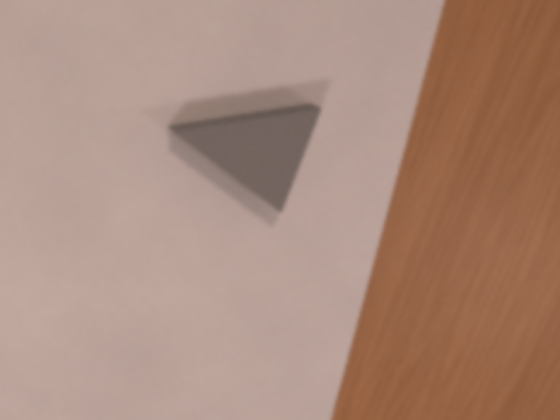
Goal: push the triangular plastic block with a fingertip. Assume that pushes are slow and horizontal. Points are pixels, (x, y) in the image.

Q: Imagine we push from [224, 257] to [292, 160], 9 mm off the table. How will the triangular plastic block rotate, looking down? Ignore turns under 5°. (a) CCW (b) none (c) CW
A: a
